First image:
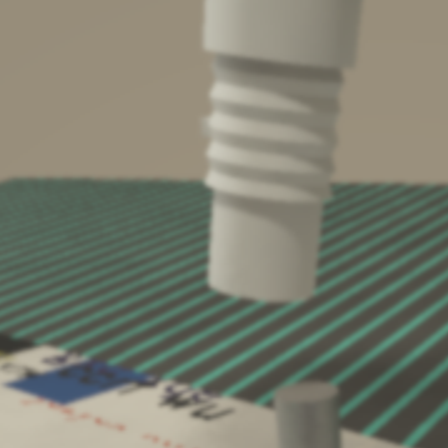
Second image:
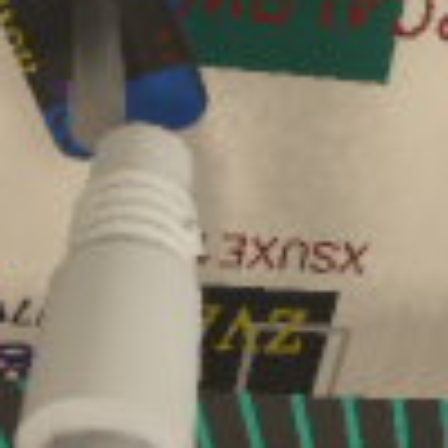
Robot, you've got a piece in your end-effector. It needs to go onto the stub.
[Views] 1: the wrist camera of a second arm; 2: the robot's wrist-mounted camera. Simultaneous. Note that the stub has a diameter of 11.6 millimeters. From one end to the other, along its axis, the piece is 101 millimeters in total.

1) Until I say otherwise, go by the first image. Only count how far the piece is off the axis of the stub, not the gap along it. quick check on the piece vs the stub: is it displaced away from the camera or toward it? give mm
away from the camera, 5.1 mm
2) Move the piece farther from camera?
No
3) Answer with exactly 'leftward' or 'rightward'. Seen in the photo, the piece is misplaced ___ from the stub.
leftward
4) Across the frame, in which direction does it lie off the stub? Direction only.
left
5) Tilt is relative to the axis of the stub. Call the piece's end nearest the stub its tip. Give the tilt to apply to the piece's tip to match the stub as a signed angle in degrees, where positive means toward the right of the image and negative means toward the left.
+10°
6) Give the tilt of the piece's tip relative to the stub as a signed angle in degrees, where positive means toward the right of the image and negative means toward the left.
-10°
